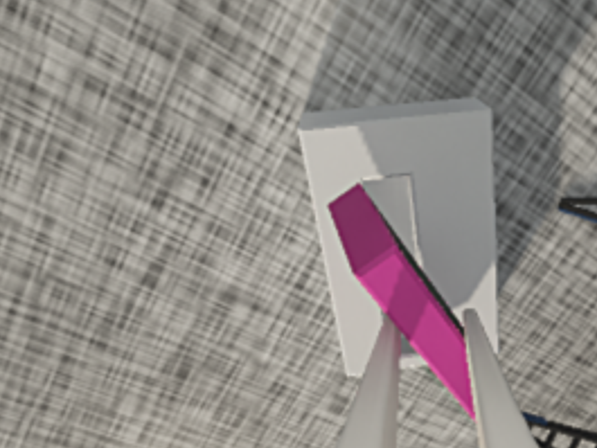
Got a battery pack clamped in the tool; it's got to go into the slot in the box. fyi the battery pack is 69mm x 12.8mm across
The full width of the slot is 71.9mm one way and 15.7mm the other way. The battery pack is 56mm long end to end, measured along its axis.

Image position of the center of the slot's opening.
[399, 274]

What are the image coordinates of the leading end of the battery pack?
[399, 268]

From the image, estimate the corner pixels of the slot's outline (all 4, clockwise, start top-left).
[364, 181], [410, 176], [428, 352], [390, 358]

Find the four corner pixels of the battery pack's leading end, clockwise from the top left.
[331, 204], [357, 186], [456, 321], [434, 336]

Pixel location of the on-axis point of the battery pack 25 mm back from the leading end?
[417, 300]

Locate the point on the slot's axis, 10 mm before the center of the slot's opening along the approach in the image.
[402, 285]

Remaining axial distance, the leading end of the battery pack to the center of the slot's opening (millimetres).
6.6 mm

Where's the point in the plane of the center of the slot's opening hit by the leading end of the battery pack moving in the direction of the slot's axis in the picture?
[398, 261]

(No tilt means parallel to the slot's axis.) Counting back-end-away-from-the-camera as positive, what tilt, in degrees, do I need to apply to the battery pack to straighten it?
-3 degrees

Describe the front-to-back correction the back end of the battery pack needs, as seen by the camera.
Leaning toward the camera

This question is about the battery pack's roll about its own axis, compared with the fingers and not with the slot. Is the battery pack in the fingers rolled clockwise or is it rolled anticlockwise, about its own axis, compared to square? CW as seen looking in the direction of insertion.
anticlockwise

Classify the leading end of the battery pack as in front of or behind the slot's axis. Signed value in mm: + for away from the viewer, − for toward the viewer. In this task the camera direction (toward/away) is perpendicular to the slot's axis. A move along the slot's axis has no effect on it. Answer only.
-5.2

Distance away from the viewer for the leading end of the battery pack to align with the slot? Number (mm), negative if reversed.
+5.2

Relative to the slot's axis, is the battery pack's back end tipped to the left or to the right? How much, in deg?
right, 7 degrees

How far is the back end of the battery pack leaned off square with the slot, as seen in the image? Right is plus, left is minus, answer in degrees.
7°

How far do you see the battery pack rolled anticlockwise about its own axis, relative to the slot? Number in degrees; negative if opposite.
+27

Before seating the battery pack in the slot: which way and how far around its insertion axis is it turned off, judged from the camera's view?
counterclockwise 27°
